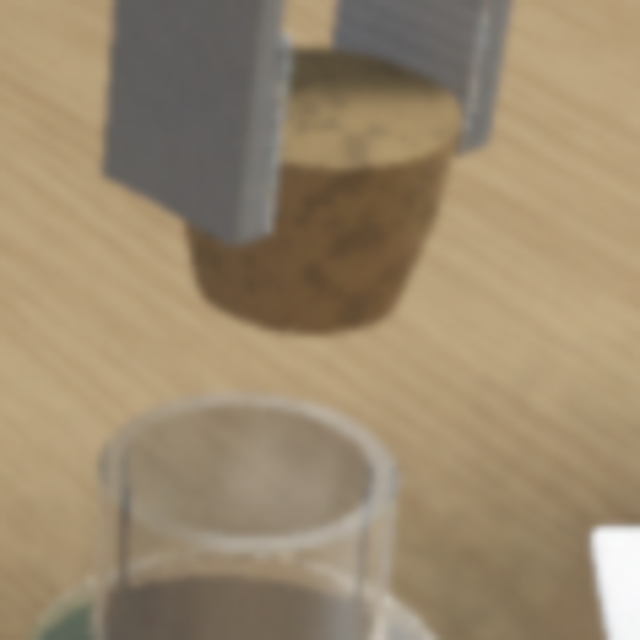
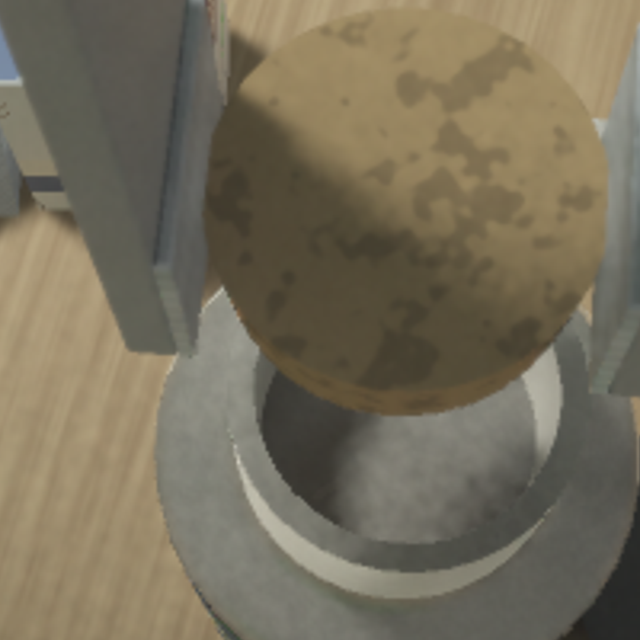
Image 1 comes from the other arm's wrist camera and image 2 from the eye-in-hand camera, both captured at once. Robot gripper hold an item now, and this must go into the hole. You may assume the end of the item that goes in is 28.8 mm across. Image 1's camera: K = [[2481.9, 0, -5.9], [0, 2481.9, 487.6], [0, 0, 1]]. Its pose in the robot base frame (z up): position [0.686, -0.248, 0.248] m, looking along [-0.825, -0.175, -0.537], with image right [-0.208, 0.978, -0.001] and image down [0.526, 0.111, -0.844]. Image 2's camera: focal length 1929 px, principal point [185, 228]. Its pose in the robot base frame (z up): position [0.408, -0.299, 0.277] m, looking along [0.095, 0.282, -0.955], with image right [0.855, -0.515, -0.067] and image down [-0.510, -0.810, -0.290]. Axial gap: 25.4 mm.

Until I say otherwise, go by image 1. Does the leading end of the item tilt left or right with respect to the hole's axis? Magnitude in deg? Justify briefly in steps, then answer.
Leading end at [297, 283]
20 mm back along its center line: [316, 120]
If it were straight, that would be at [309, 119]
The difference has a component of 7.8 px right
At about 9.34 px/mm, that's 7.8 / 9.34 = 0.8 mm
Its back end leans asin(0.8 / 20) = 2° that way, so its leading end points left
Final answer: Left, 2°
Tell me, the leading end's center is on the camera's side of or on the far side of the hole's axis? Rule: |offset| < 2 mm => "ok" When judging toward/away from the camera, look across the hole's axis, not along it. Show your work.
Image 1: leading end at [297, 283], hole at [247, 468]
Image 2: leading end at [397, 283], hole at [406, 389]
Let g be the gap along the axis, d the offset away from image 1's camera, and s the offset to the right in image 1
s ≈ 4.2 mm
In image 1 it looks 21.1 mm out along the axis: 0.85 g + 0.53 d = 21.1
In image 2 it looks 8.8 mm out along the axis: 0.21 g - 0.73 d + 0.64 s = 8.8
Solving: g = 25.5 mm, d = -1.0 mm
Final answer: ok
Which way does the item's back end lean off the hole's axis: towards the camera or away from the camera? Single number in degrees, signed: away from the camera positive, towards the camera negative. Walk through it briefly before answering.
If it were straight, the item would be seen about 62° from end-on
It's seen about 62° from end-on
Its back end leans 62 - 62 = 0°
Final answer: 0
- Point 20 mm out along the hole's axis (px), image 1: [257, 319]
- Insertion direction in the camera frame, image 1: [0.00, 0.84, 0.54]
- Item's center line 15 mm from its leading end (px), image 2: [402, 224]
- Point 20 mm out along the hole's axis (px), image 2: [416, 341]
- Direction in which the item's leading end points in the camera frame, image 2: [0.08, 0.33, 0.94]
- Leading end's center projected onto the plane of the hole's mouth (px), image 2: [387, 351]
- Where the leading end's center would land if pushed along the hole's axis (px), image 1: [283, 474]
